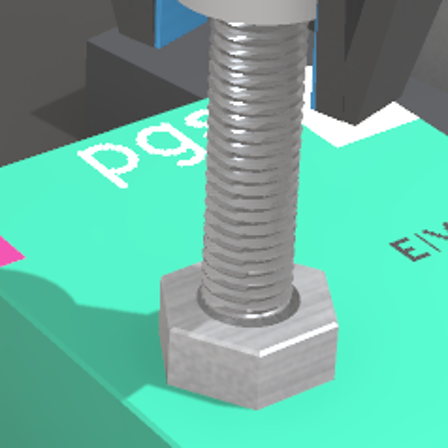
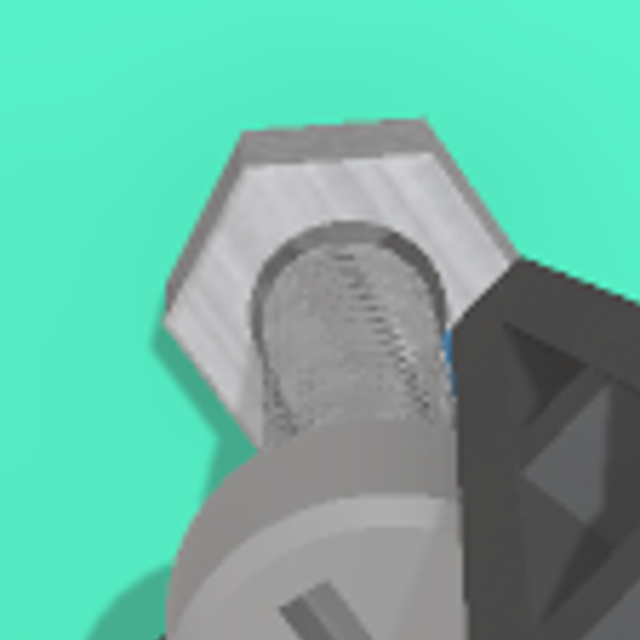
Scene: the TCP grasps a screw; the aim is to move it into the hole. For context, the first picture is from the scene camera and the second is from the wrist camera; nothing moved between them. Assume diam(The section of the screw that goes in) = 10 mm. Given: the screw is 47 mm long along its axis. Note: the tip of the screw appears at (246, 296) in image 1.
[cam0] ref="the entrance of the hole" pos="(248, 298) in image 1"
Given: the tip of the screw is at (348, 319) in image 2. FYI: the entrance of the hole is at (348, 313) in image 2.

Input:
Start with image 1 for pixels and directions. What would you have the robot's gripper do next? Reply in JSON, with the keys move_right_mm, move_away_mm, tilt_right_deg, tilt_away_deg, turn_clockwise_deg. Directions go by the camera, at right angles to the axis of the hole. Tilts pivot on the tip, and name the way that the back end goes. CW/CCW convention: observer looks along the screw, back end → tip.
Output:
{"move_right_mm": 0.2, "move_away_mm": 0.0, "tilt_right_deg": 0, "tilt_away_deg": 0, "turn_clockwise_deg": 0}
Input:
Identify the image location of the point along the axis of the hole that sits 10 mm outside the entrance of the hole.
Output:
(252, 219)
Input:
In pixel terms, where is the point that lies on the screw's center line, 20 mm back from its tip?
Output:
(254, 134)
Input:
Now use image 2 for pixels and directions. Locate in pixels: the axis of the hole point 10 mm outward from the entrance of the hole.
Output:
(355, 378)
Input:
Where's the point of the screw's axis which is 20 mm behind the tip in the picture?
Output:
(362, 458)
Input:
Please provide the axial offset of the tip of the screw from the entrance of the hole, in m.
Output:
0.000
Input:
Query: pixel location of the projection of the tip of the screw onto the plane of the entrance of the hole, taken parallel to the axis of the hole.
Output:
(348, 317)
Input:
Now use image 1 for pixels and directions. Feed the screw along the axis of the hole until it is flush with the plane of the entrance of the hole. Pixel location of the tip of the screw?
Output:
(246, 298)
